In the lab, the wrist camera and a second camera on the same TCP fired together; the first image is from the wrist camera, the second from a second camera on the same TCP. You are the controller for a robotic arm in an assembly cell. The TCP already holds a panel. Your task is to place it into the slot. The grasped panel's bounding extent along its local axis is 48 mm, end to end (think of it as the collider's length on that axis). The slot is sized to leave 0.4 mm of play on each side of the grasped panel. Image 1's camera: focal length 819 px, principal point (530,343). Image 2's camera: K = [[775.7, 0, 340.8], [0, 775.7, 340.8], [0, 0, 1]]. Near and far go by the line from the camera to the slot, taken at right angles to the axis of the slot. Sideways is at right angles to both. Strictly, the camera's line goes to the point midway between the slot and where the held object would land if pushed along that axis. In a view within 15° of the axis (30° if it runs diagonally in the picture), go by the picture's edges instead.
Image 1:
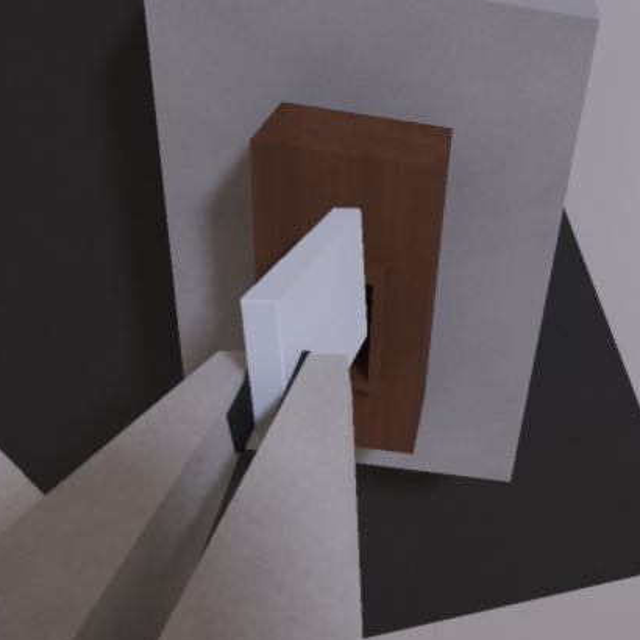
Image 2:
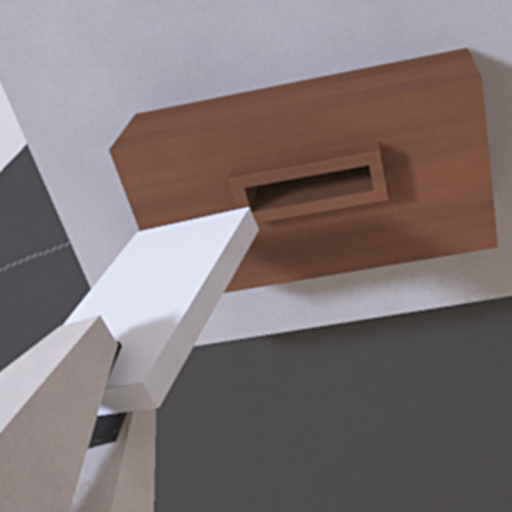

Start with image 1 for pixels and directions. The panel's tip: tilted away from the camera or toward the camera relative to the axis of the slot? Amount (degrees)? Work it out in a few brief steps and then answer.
If it were straight, the panel would be seen about 32° from end-on
It's seen about 22° from end-on
Its rear end leans 32 - 22 = 10° toward the camera, so its tip points away from the camera
So: Away, 10 degrees
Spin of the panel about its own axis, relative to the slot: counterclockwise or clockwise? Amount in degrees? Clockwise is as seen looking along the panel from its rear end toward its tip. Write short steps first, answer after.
Across its tip, its midline runs from (338,272) to (364,273)
Matched to the slot, that would run from (338,270) to (364,274)
So it's rolled about 7° counterclockwise
So: Counterclockwise, 7 degrees
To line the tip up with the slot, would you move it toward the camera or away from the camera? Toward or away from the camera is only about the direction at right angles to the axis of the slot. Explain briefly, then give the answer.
Image 1: tip at (351,272), slot at (357,334)
Image 2: tip at (197,230), slot at (309,189)
Let g be the gap along the axis, d the offset away from image 1's camera, and s the offset to the right in image 1
s ≈ -5.1 mm
In image 1 it looks -10.3 mm out along the axis: 0.59 g + 0.81 d + 0.02 s = -10.3
In image 2 it looks -19.7 mm across the axis (right is positive): 1.0 d - 0.08 s = -19.7
Solving: g = 10.3 mm, d = -20.1 mm
So: Away
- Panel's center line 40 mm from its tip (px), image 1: (286,362)
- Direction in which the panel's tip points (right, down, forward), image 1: [0.02, -0.39, 0.92]
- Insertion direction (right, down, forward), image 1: [0.02, -0.56, 0.83]
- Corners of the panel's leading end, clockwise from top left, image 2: (137,231), (249,206), (259,229), (148,252)
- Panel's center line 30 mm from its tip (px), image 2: (131,326)
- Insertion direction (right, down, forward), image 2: [0.02, -0.56, 0.83]
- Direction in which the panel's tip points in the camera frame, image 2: [0.20, -0.61, 0.76]
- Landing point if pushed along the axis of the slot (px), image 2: (206,206)
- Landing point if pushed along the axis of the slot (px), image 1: (362,246)
